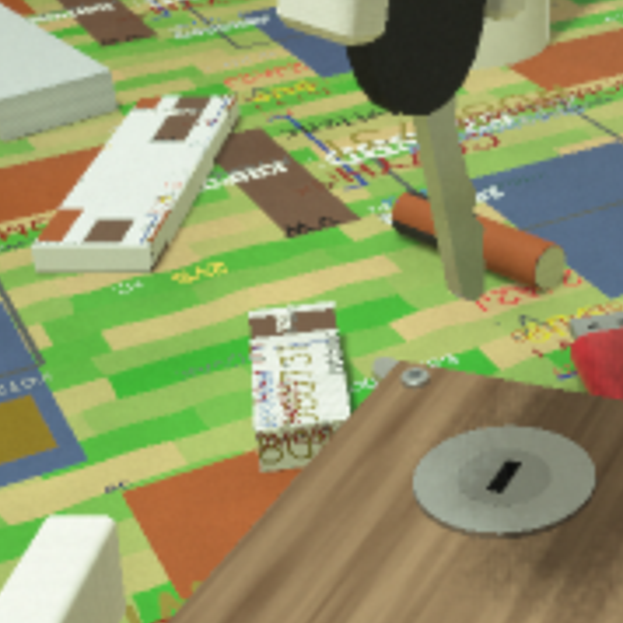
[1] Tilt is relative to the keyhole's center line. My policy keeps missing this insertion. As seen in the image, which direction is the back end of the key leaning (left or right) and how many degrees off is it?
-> Left, 6.0 degrees
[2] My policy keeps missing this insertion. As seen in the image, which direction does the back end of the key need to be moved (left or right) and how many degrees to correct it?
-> Right, 6.0 degrees
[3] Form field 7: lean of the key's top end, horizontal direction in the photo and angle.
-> Left, 6.0°
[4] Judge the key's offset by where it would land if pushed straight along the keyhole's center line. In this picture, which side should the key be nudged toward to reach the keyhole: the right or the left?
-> It should be nudged toward the right.
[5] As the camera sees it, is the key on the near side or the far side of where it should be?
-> the near side
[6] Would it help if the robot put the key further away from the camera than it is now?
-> Yes
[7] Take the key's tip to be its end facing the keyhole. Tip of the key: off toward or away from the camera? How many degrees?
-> Away, 6.3°
